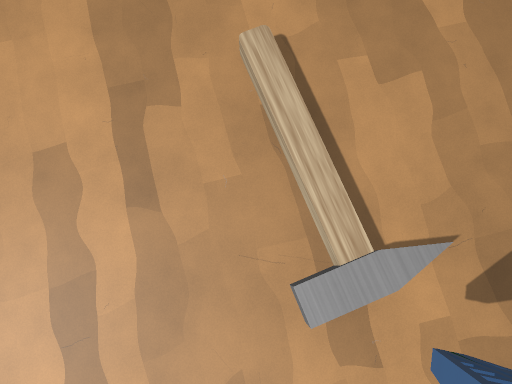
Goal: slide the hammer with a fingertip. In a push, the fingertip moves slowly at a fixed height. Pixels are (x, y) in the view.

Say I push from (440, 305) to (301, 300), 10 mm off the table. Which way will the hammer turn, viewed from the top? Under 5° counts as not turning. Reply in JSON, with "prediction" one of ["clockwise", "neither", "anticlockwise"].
{"prediction": "clockwise"}
